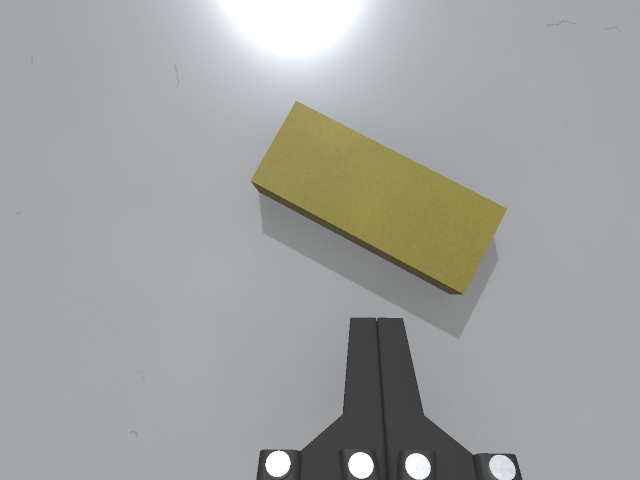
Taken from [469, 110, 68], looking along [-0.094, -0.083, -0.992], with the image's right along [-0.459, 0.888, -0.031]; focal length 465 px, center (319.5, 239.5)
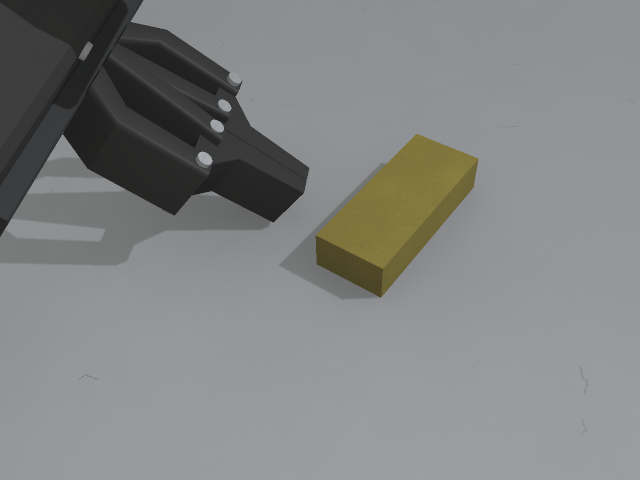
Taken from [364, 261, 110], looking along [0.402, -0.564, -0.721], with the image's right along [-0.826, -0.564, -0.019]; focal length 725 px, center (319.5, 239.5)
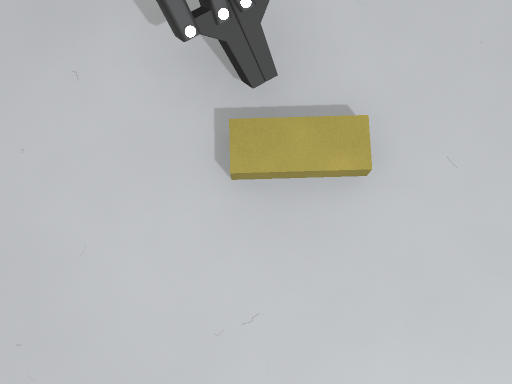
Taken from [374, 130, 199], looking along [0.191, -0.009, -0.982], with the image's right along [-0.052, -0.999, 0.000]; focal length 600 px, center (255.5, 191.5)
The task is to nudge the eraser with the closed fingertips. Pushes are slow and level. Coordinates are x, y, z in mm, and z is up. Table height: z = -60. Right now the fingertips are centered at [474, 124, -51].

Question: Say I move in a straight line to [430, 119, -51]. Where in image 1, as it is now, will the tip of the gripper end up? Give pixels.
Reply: [432, 179]

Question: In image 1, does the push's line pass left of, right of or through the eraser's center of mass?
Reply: Right of it

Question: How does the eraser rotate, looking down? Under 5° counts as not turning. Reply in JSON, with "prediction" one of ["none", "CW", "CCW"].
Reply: {"prediction": "CCW"}
